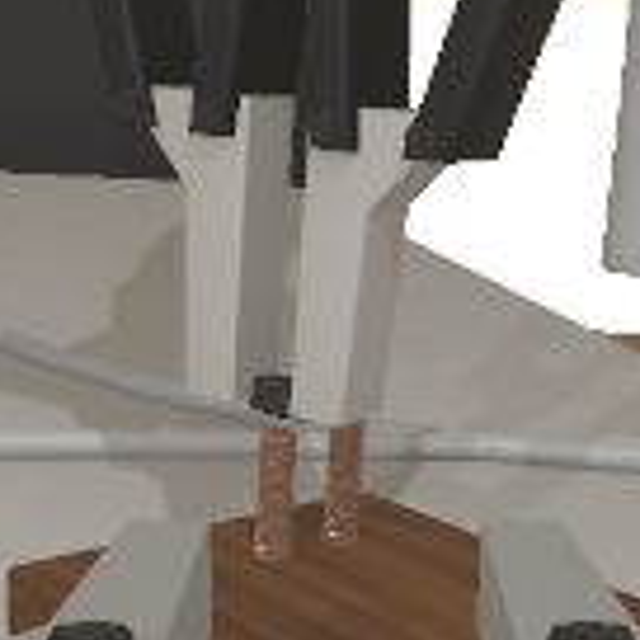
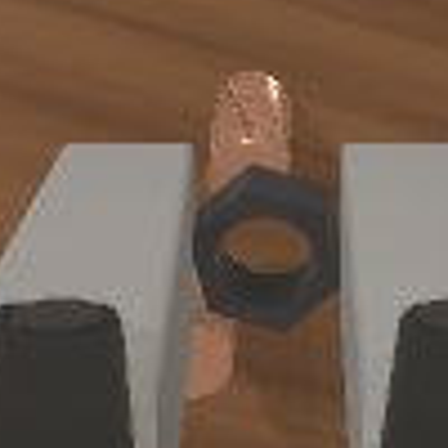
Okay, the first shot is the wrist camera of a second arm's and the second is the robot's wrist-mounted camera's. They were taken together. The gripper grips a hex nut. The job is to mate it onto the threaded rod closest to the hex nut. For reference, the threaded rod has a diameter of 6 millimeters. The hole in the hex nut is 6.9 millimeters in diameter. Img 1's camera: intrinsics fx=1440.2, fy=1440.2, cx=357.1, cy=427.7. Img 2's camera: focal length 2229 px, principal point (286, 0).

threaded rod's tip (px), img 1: (279, 432)
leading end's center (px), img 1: (283, 413)
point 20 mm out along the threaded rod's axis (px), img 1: (287, 305)
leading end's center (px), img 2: (270, 231)
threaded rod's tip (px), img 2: (248, 178)
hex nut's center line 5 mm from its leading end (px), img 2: (265, 262)
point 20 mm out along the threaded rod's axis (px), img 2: (243, 272)
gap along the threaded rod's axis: 2 mm
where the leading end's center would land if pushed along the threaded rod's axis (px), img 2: (270, 221)
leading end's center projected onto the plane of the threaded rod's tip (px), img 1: (282, 427)

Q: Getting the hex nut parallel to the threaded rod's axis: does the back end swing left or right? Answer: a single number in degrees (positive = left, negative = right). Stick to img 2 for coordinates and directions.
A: -3

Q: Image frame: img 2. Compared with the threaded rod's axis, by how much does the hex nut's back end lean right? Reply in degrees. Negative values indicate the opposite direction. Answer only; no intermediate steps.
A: -3

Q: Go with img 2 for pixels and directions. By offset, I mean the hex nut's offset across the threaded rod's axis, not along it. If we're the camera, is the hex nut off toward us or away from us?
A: away from us

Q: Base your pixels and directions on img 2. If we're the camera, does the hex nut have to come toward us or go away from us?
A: toward us

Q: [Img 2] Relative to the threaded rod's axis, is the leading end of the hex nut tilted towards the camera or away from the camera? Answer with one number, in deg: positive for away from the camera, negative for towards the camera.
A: -7

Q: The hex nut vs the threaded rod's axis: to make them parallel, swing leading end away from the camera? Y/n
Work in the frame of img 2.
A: yes

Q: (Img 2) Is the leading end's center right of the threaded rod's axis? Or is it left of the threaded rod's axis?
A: right

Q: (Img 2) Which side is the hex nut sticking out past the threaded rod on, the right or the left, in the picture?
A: right

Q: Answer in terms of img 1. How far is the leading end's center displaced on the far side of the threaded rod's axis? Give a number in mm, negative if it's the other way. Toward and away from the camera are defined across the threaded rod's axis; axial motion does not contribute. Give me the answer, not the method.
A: 4

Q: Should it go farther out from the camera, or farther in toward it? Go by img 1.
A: Farther in toward the camera, 4 mm.
